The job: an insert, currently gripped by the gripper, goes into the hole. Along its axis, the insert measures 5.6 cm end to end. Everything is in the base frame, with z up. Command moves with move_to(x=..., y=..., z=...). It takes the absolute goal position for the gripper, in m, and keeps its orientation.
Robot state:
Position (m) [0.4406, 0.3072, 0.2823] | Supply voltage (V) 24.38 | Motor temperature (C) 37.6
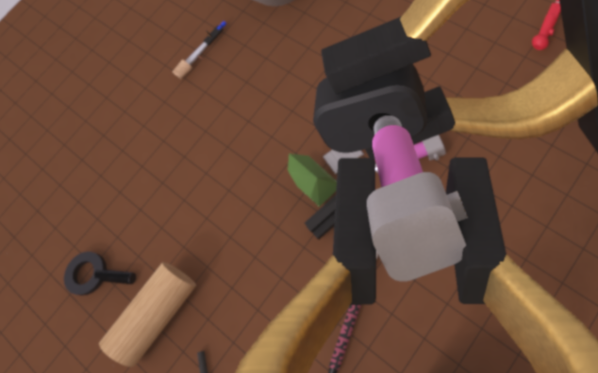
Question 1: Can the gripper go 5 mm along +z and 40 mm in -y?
move_to(x=0.4406, y=0.2672, z=0.2873)
